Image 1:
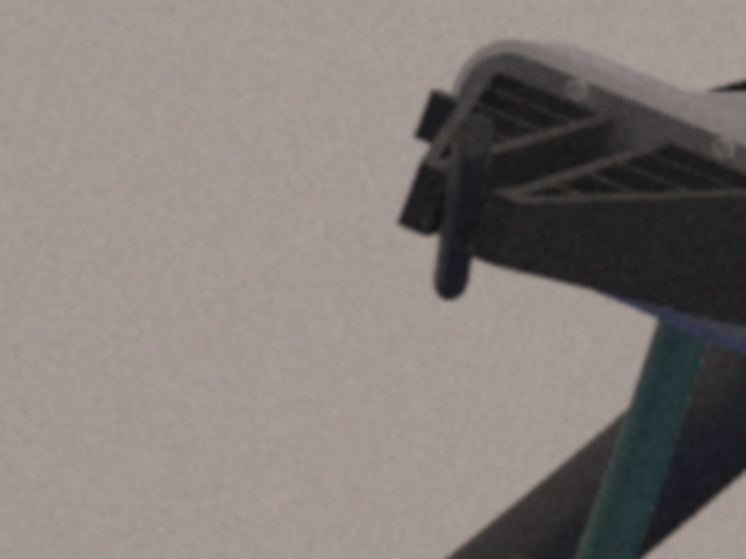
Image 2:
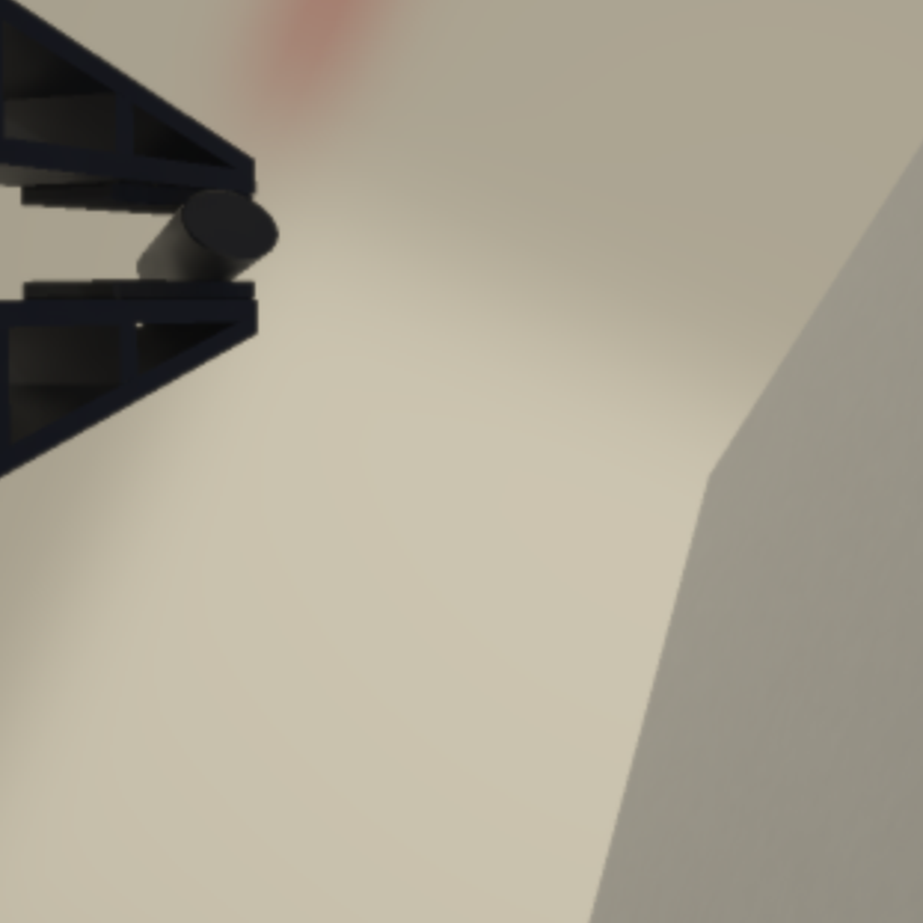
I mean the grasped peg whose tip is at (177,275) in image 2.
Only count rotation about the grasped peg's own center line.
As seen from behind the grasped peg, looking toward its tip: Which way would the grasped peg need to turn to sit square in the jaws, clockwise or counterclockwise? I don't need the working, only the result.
counterclockwise
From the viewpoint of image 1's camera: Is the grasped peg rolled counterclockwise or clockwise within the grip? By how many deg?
21 degrees counterclockwise
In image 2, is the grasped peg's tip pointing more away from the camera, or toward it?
away
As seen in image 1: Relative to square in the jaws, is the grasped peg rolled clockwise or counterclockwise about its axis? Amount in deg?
21 degrees counterclockwise
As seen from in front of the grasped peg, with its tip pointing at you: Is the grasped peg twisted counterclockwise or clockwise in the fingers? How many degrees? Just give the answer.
21 degrees counterclockwise
